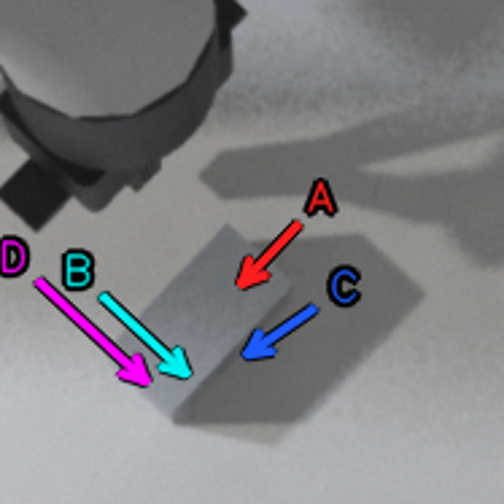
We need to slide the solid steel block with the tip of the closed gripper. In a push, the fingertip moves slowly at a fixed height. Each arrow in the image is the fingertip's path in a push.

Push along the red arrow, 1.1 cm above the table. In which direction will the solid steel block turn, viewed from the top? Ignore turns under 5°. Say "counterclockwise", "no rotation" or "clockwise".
no rotation
